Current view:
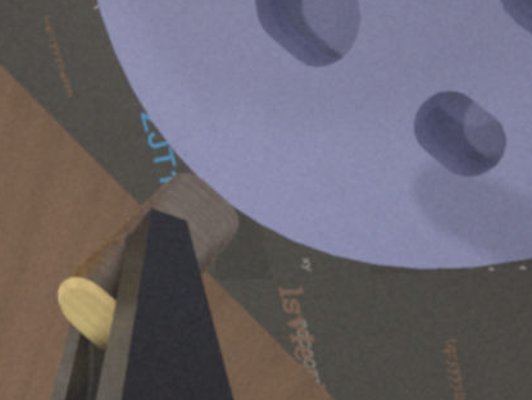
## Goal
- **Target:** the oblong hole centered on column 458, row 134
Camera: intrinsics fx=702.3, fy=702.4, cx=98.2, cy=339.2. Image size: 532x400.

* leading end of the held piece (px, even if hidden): [203, 206]
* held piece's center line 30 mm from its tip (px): [117, 300]
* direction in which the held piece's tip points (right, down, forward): [0.51, -0.58, 0.64]
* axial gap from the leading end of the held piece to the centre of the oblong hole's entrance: 39.0 mm
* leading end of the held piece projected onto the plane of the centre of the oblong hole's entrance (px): [319, 147]

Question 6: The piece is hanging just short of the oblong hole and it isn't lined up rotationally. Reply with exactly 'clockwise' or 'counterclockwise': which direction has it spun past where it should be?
clockwise

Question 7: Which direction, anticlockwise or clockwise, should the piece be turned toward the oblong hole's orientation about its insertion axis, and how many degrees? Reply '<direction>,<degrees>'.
anticlockwise,7.8

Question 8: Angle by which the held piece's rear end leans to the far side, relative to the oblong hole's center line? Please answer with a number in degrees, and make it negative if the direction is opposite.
-6.4

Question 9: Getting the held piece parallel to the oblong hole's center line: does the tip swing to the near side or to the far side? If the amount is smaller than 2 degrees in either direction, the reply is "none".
near side

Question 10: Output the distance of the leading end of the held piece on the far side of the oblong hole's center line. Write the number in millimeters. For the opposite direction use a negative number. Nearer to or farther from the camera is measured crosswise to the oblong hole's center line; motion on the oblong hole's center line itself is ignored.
24.8

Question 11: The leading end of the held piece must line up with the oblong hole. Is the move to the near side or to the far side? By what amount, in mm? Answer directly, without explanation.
near side, 24.8 mm

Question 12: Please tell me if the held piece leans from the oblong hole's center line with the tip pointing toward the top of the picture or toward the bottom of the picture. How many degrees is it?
up, 13.1 degrees

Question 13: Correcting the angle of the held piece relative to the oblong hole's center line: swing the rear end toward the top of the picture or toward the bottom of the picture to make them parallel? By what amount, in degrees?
up, 13.1 degrees
